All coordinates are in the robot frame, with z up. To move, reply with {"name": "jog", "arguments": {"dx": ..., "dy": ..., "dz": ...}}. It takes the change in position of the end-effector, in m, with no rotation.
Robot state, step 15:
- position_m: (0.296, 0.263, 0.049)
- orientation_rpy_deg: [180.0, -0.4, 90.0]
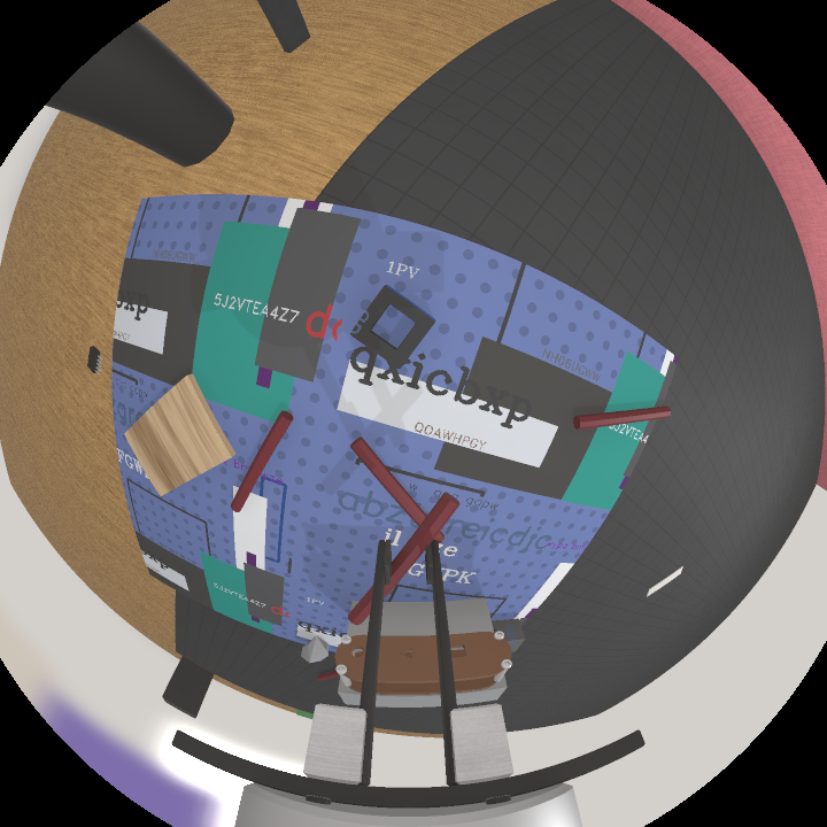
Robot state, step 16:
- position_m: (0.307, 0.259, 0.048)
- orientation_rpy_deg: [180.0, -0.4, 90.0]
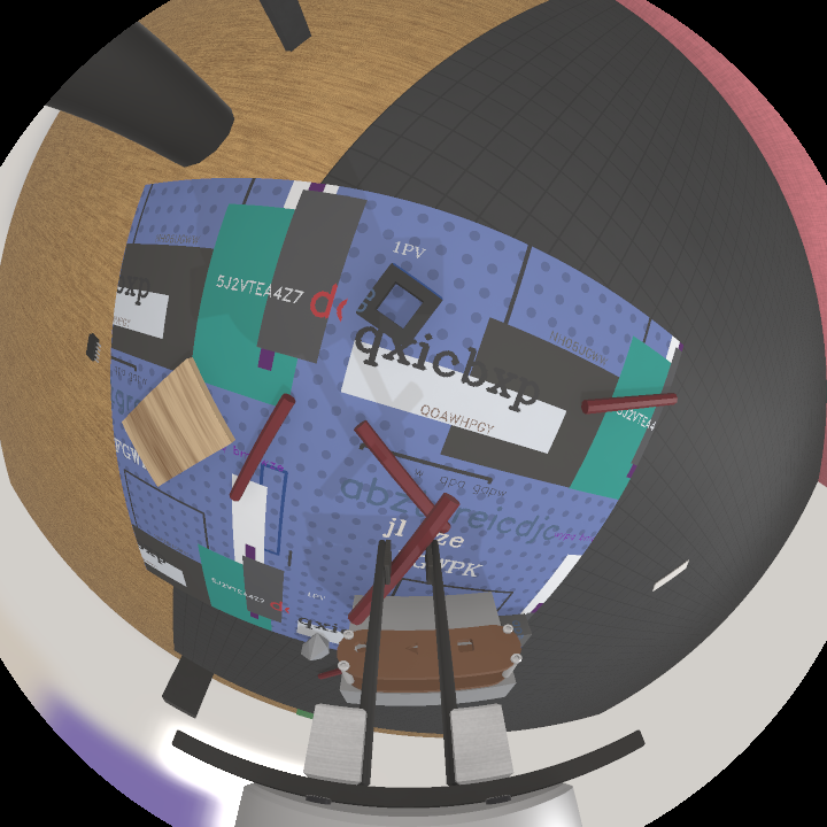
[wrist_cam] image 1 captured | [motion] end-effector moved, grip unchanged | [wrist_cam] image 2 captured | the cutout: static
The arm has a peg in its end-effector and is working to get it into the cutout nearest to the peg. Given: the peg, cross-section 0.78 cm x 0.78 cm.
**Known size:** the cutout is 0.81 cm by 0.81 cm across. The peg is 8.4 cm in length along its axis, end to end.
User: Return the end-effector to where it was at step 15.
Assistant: {"name": "jog", "arguments": {"dx": -0.011, "dy": 0.004, "dz": 0.001}}
